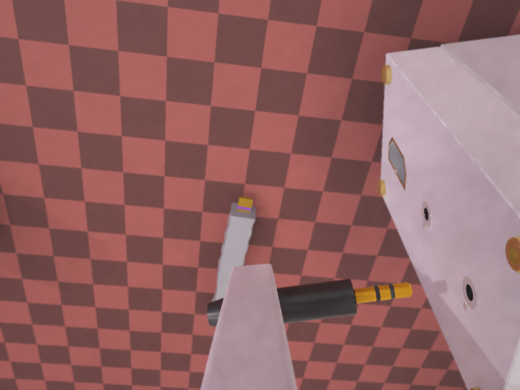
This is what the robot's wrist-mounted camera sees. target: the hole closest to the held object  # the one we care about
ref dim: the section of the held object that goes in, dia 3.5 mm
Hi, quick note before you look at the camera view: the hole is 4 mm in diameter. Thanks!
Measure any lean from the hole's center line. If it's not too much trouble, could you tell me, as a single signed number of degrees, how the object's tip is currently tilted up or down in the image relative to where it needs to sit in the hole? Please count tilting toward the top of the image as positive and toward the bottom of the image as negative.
+1.5°
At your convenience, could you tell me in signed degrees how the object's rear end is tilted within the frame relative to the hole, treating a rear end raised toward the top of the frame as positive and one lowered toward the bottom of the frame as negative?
-1.5°
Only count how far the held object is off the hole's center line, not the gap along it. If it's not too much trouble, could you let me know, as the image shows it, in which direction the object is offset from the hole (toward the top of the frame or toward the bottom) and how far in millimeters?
Toward the top of the frame, 2.1 mm
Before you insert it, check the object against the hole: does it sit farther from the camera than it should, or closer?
Farther
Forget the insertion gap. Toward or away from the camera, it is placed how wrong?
Too far away from the camera
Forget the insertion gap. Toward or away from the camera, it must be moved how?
Toward the camera
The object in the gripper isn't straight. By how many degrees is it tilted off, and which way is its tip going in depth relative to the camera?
1.8°, tip toward the camera
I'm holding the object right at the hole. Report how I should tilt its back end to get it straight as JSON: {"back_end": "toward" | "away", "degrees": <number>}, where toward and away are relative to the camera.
{"back_end": "toward", "degrees": 1.8}
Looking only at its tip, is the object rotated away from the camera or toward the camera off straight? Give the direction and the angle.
Toward the camera, 1.8°
